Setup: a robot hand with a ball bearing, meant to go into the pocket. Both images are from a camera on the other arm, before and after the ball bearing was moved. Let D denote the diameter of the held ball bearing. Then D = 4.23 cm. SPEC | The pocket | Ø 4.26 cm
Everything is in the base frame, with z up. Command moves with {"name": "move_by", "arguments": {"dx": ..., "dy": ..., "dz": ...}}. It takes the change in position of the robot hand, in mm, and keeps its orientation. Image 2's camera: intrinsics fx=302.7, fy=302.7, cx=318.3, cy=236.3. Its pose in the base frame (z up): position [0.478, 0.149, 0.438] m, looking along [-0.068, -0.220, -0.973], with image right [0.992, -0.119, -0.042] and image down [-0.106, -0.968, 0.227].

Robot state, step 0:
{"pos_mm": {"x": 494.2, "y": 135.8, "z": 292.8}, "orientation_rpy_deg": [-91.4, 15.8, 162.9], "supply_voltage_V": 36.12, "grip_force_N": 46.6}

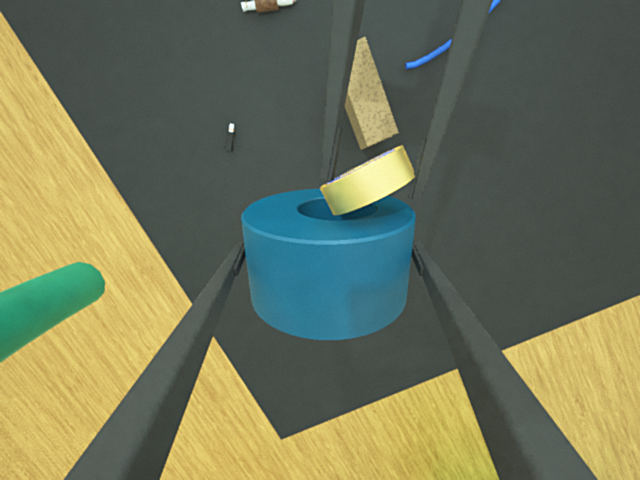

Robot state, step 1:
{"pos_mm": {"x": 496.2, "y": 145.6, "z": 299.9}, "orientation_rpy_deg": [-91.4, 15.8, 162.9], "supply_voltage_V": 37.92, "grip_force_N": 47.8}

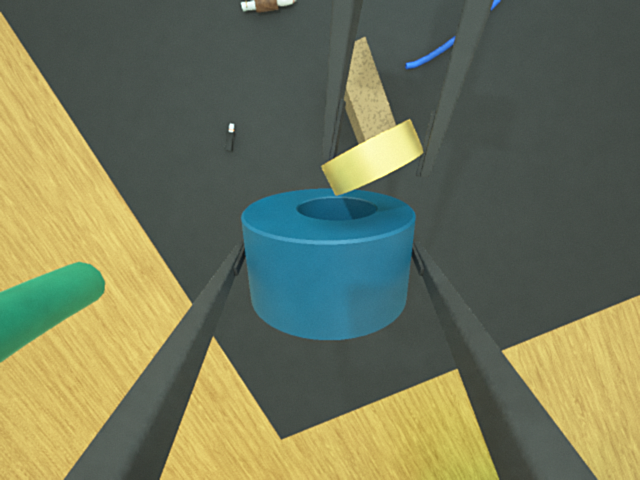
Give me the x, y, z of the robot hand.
{"x": 496.2, "y": 145.6, "z": 299.9}

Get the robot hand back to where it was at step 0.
{"name": "move_by", "arguments": {"dx": -2.0, "dy": -9.8, "dz": -7.1}}

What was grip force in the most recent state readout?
47.8 N

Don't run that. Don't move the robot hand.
{"name": "move_by", "arguments": {"dx": 0.0, "dy": 0.0, "dz": 0.0}}
